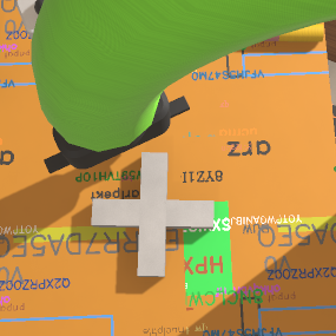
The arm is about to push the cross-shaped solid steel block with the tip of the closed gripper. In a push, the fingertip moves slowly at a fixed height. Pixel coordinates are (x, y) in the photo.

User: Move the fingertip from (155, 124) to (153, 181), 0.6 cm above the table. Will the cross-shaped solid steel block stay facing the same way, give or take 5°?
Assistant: Yes.
